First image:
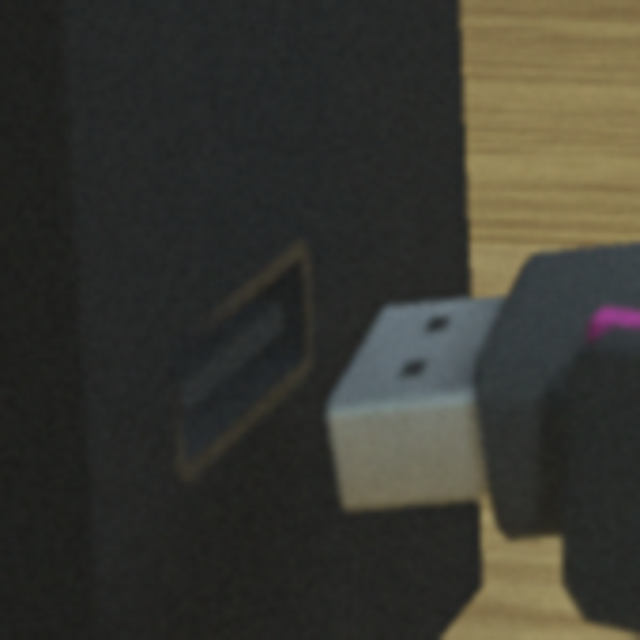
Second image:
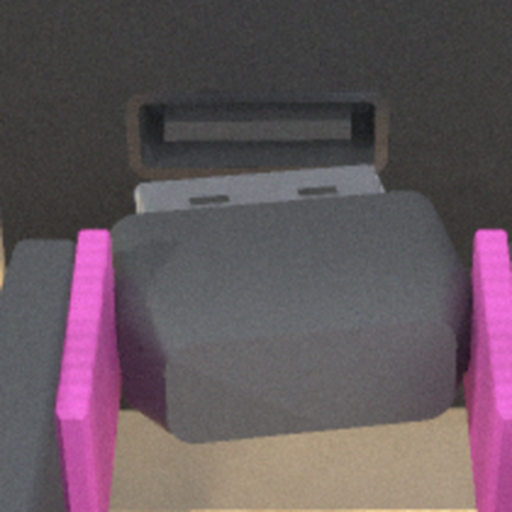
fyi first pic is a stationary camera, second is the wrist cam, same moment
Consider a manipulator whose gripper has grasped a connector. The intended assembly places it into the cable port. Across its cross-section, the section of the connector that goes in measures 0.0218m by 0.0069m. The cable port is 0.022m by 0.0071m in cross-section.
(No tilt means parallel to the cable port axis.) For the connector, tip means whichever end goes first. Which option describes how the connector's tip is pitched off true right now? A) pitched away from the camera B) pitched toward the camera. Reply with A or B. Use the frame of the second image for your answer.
A
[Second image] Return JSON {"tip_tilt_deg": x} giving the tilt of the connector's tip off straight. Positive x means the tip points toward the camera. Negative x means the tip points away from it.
{"tip_tilt_deg": -7}
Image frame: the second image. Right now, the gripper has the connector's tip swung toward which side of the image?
Left
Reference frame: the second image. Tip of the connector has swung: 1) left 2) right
1
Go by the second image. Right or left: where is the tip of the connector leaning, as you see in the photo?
left
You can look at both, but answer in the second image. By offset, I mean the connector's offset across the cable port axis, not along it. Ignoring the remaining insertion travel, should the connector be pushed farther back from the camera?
No.
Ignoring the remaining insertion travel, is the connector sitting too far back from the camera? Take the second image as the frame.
Yes.
